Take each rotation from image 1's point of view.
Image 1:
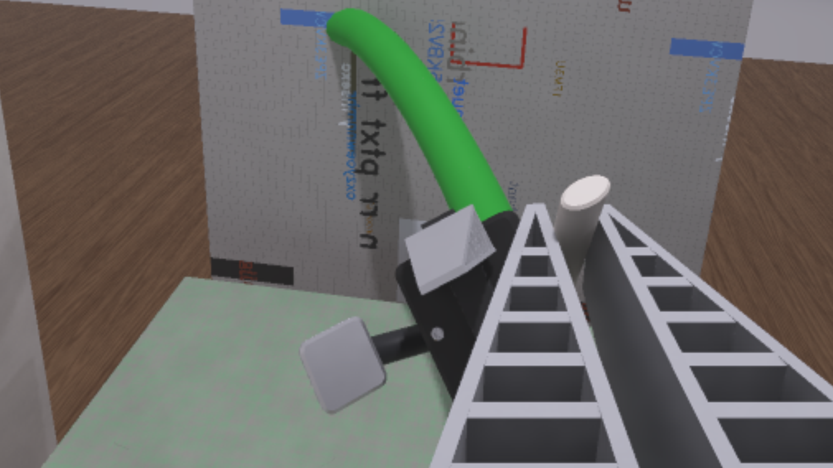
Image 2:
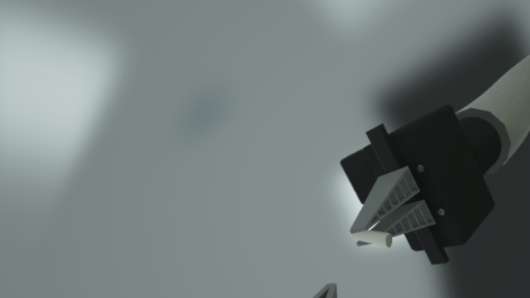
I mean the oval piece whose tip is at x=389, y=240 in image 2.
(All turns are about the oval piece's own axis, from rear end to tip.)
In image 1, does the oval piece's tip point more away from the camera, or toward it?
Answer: away

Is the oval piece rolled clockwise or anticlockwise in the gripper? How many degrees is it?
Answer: anticlockwise, 32°
